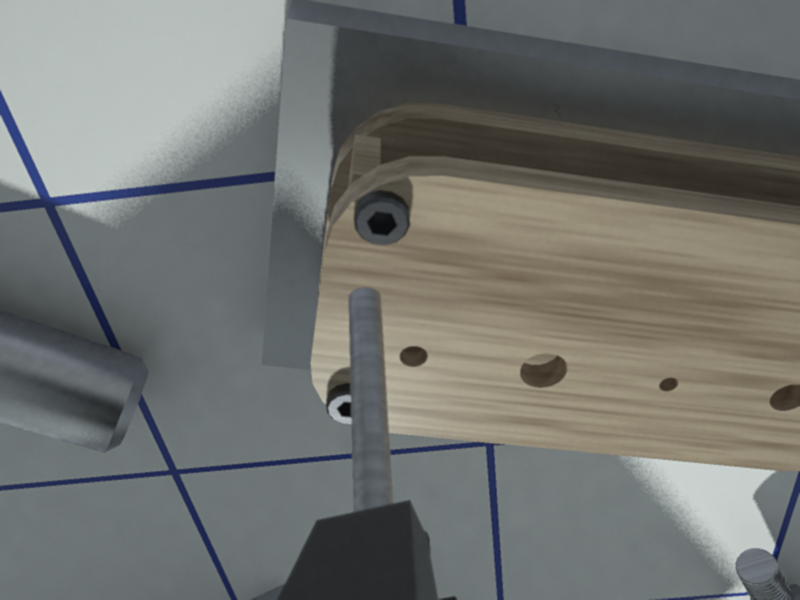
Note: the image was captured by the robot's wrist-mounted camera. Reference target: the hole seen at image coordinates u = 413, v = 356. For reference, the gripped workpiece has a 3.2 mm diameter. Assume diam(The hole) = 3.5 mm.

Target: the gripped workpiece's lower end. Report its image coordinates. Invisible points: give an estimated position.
(364, 295)
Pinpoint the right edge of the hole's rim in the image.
(427, 356)
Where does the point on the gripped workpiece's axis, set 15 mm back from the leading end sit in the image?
(370, 431)
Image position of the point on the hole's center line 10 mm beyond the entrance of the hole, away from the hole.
(416, 417)
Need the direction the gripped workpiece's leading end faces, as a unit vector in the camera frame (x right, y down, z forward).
[-0.06, -0.77, 0.64]
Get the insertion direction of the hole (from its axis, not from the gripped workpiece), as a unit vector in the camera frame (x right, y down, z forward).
[-0.02, -0.62, 0.78]
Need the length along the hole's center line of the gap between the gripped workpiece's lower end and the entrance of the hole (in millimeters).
10
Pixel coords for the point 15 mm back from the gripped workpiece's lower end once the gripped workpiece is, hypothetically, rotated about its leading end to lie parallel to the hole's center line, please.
(361, 408)
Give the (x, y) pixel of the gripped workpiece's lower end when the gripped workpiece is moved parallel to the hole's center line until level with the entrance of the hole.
(366, 235)
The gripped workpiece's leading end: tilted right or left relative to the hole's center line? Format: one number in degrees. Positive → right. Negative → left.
-3
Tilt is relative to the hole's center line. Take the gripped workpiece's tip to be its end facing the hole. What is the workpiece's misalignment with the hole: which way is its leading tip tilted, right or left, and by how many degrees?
Left, 3 degrees
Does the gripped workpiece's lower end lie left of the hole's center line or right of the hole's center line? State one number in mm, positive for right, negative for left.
-5
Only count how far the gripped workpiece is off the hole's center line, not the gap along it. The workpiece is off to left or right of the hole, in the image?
Left
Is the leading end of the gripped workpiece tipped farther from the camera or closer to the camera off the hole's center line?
closer
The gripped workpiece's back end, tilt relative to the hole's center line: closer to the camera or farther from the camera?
farther
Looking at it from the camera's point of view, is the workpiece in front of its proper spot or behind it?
front
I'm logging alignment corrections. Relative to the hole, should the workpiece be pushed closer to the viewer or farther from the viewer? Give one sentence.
It should be pushed farther from the viewer.
